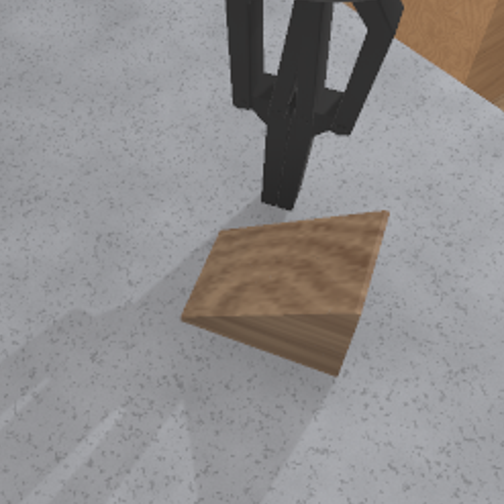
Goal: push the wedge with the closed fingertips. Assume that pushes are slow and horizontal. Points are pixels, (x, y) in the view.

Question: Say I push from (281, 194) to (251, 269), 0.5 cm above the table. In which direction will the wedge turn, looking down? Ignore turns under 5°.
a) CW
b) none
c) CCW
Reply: c

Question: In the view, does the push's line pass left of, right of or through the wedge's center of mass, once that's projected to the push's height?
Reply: Left of it

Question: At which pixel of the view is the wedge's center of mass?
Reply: (301, 286)

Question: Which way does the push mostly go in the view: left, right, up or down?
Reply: down
